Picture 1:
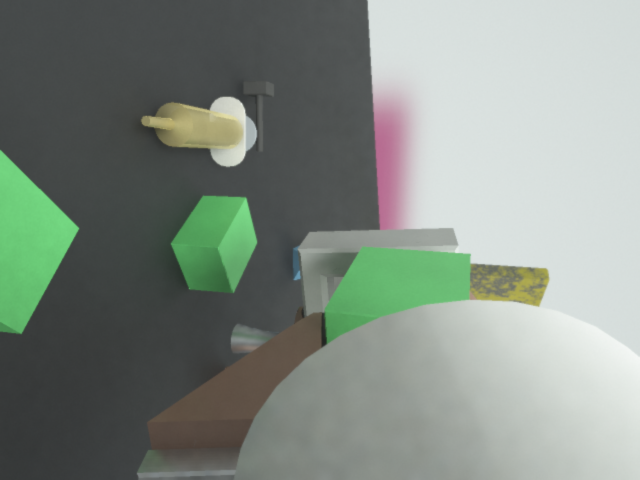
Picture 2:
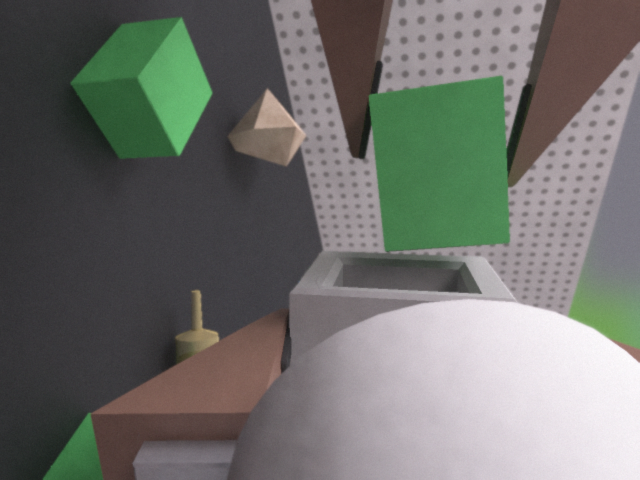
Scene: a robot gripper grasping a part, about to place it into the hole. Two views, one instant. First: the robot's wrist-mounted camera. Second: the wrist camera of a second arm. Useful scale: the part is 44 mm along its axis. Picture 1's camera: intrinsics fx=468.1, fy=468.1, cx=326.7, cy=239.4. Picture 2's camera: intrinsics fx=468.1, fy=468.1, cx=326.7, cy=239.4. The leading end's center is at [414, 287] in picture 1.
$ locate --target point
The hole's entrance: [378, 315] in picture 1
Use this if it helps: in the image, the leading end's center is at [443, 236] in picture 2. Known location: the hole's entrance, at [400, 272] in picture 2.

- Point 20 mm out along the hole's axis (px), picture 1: [374, 344]
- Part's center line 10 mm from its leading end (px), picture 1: [410, 301]
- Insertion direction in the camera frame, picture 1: [0.17, -0.30, 0.94]
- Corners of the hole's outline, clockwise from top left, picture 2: [343, 258], [458, 263], [472, 291], [330, 284]
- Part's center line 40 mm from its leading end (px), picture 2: [433, 101]
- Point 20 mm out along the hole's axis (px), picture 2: [402, 202]
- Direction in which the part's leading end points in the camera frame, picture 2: [0.13, 0.97, 0.23]
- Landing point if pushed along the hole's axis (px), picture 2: [442, 262]
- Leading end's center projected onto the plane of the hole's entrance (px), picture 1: [413, 277]
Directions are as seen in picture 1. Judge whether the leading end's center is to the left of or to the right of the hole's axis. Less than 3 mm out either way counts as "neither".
Right
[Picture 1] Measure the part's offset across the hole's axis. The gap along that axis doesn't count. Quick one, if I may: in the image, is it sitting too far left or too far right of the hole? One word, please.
right
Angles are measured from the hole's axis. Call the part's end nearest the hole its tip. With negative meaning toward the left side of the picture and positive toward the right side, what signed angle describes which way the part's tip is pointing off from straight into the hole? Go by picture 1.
+7°
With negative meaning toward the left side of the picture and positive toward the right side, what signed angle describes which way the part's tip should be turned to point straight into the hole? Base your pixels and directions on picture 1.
-7°
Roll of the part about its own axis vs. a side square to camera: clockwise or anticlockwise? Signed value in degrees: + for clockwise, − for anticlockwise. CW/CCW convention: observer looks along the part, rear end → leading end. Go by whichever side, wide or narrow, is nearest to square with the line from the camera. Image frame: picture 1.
-12
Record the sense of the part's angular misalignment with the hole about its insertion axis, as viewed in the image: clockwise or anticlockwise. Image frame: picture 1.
clockwise
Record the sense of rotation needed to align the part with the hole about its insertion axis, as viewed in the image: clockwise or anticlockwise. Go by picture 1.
anticlockwise
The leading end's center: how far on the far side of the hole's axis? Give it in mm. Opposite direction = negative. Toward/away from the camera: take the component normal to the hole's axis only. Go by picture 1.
-15.6
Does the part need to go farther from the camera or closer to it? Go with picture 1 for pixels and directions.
Farther from the camera, by 15.6 mm.
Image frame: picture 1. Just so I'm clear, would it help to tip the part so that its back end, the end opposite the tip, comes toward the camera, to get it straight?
Yes
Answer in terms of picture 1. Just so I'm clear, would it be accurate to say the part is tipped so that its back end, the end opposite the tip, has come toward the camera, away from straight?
No
